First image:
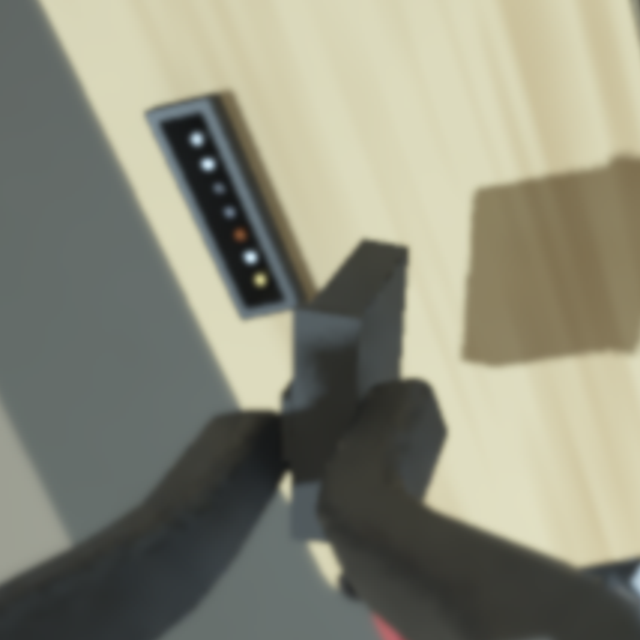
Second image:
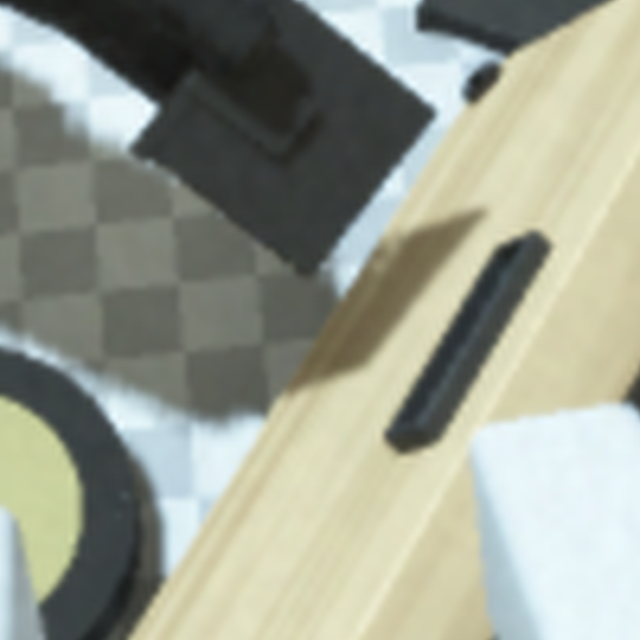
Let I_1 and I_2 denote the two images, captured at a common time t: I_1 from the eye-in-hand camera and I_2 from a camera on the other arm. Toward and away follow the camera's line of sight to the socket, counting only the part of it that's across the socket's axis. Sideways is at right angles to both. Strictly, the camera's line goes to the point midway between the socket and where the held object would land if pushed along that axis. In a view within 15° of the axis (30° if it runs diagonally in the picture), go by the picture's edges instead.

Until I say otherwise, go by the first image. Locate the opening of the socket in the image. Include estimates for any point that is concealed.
[224, 215]
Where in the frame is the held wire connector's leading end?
[380, 337]
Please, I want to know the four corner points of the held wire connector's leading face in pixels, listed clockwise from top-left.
[360, 236], [410, 244], [398, 429], [353, 422]
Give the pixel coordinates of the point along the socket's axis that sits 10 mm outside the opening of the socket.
[190, 240]
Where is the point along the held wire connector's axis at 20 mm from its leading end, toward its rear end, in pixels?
[335, 413]
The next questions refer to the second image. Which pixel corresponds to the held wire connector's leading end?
[371, 194]
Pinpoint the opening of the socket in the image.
[458, 331]
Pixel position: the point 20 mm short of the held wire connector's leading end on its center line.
[232, 85]
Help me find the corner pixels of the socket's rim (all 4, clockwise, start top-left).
[496, 250], [524, 238], [417, 418], [390, 427]
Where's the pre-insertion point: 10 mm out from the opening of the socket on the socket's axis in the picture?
[387, 273]
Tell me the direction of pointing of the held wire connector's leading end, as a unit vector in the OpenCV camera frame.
[0.77, 0.57, 0.28]
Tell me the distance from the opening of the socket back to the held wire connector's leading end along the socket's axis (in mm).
11 mm
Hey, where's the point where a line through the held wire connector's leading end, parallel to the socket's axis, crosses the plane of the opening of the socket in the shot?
[445, 255]
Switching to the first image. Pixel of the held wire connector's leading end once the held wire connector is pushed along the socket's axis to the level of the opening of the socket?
[403, 302]
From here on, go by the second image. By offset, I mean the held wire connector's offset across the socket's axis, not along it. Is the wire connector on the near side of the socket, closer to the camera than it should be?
No
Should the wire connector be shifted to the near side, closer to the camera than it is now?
Yes
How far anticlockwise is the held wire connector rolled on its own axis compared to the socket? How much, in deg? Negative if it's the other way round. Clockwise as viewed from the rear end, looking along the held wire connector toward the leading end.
-24
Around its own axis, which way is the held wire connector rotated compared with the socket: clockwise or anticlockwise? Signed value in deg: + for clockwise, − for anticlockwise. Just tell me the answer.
24
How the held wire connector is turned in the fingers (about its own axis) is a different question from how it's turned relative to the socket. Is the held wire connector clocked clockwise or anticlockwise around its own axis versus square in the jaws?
clockwise
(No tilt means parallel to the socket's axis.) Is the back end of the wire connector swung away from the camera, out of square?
Yes
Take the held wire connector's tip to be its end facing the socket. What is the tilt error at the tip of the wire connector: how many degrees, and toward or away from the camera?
2° toward the camera
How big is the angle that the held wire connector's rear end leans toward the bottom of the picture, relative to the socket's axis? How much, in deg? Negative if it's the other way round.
1
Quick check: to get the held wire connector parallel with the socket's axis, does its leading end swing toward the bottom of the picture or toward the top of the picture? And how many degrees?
down, 1°
